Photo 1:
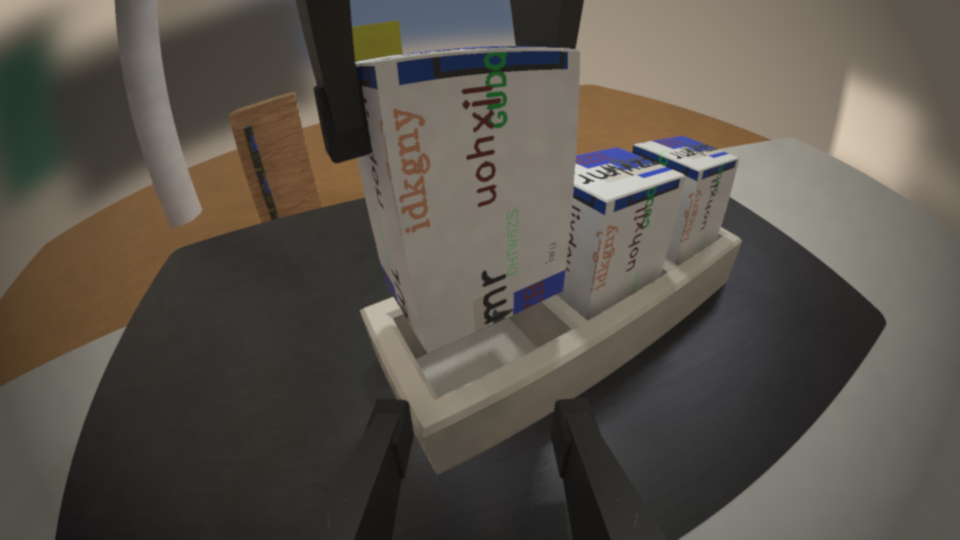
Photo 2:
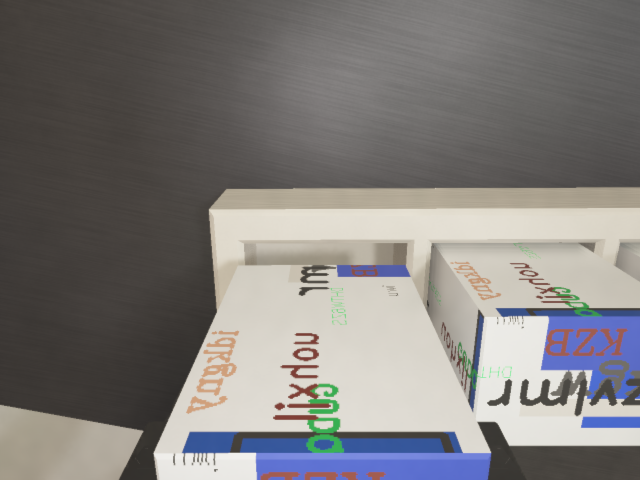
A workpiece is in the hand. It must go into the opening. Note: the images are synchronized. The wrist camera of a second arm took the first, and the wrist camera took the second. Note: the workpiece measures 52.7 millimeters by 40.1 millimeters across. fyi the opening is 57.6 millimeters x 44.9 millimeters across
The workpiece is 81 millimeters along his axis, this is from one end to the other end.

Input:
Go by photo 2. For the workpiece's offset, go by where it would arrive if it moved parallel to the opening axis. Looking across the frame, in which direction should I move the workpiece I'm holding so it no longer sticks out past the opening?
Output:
To the right.

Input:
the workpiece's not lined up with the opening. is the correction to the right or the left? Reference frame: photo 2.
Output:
to the right

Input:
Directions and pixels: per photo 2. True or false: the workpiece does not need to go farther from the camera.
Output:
False

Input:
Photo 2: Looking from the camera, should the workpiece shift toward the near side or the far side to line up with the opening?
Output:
Far side

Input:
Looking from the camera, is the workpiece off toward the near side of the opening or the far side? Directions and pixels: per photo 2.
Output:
Near side
